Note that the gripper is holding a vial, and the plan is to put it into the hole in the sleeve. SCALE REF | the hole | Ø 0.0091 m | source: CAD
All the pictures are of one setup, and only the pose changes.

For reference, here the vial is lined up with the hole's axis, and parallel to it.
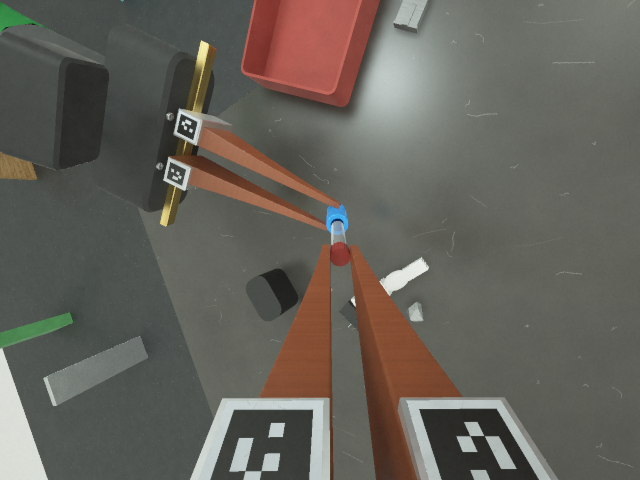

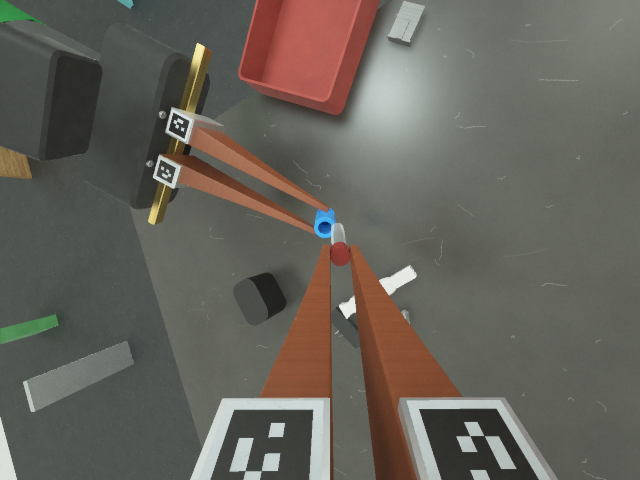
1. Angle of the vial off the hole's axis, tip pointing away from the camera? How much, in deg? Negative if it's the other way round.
0.0

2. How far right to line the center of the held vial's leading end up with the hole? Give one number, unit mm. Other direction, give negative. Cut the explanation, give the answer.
-8.4

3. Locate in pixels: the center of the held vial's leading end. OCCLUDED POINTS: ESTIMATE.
(337, 228)

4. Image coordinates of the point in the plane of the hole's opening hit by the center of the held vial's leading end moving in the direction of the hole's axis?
(337, 227)

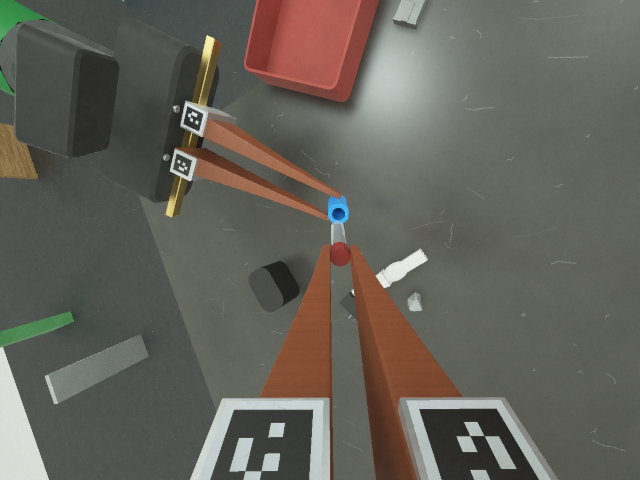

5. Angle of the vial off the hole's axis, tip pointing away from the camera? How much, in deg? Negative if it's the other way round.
0.0

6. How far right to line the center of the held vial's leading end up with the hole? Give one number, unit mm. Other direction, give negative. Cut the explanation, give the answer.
+1.5

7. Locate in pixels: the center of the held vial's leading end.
(337, 226)

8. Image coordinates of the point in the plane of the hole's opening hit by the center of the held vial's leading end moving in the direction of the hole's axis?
(337, 221)
